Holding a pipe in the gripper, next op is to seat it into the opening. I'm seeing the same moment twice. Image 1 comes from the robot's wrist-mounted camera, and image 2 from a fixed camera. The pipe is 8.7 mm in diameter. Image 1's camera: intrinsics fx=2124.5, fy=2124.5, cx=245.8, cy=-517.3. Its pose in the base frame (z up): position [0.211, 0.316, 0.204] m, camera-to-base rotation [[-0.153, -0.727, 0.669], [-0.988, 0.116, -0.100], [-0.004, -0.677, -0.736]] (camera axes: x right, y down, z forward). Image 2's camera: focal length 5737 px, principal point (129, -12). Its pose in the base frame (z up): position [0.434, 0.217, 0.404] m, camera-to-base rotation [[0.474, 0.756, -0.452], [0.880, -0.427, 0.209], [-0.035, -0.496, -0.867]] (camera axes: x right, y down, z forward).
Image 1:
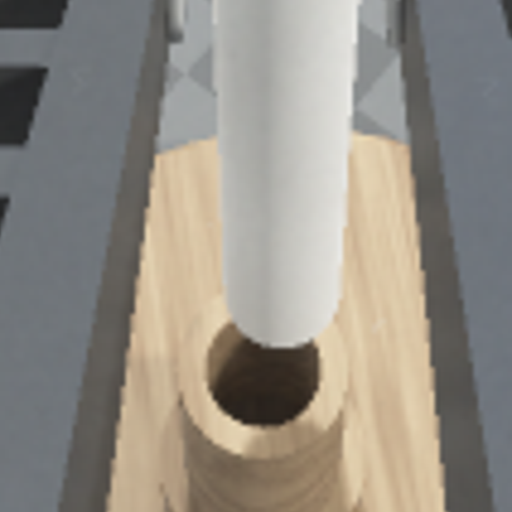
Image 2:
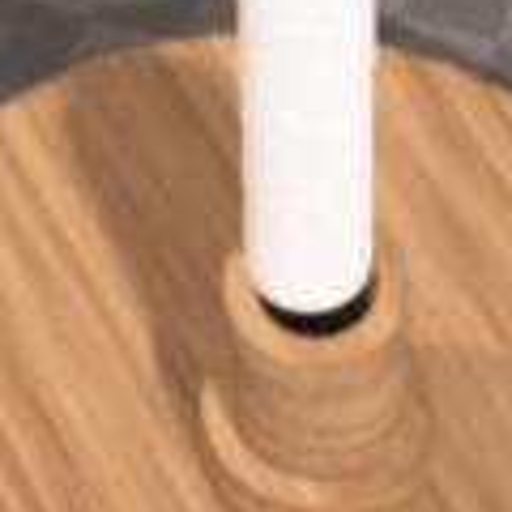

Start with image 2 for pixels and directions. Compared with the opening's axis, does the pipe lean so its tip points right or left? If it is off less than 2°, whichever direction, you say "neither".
neither

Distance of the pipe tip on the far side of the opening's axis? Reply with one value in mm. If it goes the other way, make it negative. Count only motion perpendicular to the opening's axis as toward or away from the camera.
-2.7

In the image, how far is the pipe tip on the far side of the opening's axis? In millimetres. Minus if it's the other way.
-2.7
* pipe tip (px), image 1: (281, 288)
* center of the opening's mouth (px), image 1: (263, 368)
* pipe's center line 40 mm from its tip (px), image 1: (285, 28)
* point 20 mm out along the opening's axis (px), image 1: (263, 262)
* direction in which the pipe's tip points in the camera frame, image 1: [0.01, 0.67, 0.74]
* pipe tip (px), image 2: (308, 255)
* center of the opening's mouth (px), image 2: (316, 282)
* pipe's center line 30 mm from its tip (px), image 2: (305, 44)
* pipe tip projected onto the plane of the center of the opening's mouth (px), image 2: (309, 316)
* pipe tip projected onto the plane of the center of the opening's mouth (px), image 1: (280, 337)

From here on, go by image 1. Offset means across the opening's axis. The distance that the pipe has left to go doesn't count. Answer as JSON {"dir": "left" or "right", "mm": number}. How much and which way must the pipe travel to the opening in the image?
{"dir": "left", "mm": 1.3}

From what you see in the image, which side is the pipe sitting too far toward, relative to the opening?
The right
